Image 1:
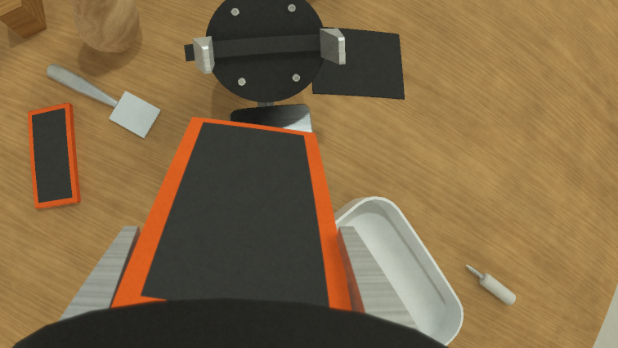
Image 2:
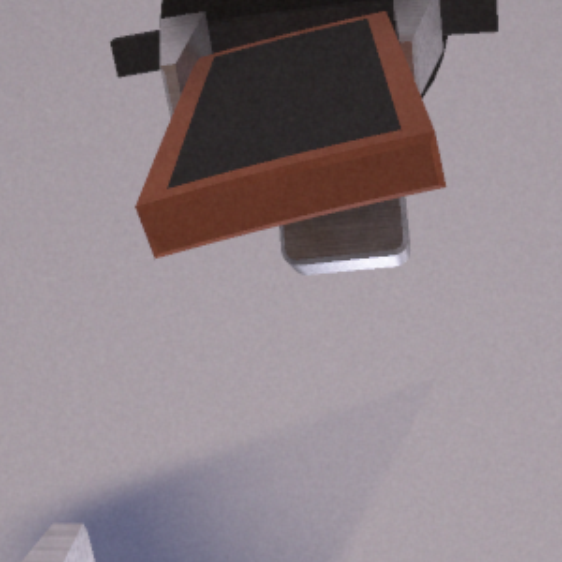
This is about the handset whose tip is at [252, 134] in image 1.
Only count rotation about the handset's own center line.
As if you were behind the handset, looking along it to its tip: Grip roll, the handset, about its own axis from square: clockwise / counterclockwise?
Clockwise
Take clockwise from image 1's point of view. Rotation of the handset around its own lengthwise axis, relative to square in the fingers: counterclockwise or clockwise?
Clockwise
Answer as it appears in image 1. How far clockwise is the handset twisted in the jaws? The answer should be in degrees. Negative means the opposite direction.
7
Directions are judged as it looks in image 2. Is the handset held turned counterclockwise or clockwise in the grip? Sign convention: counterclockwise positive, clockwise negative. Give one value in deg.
7
